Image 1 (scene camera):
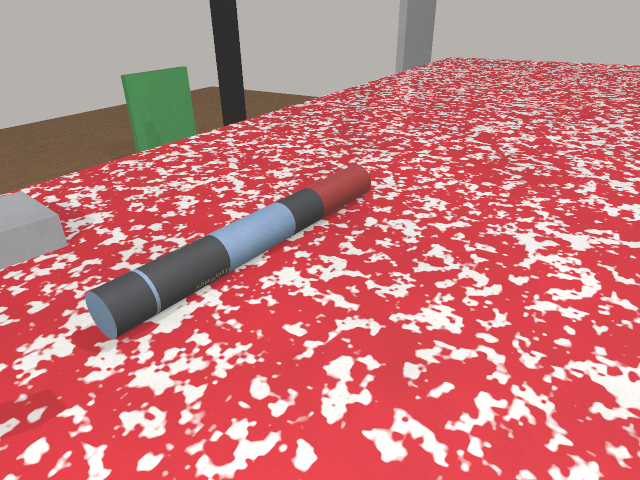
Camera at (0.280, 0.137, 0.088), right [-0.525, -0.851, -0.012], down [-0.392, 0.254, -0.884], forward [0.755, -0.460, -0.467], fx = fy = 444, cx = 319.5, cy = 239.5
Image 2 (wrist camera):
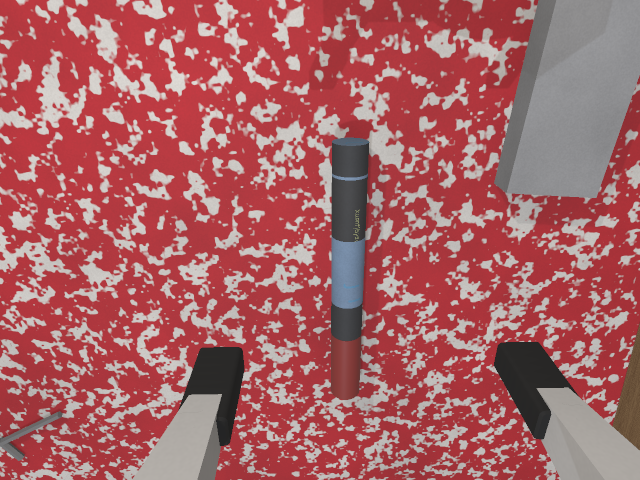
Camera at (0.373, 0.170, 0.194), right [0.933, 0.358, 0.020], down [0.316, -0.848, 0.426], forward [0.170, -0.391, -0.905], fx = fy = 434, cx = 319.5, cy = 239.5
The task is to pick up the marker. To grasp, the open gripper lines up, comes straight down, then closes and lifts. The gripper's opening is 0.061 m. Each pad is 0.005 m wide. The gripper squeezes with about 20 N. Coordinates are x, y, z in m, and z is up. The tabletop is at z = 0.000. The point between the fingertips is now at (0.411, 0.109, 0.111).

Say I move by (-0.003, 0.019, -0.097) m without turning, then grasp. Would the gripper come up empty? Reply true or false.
true

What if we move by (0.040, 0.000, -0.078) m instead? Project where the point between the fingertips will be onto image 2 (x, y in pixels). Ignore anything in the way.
(433, 258)

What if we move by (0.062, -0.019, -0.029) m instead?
(502, 388)

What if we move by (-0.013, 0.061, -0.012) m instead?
(422, 79)

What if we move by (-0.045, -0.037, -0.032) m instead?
(184, 339)

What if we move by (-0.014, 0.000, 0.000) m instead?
(316, 340)

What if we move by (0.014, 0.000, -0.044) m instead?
(391, 280)

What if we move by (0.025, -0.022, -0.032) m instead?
(399, 362)

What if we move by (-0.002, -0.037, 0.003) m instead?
(310, 463)
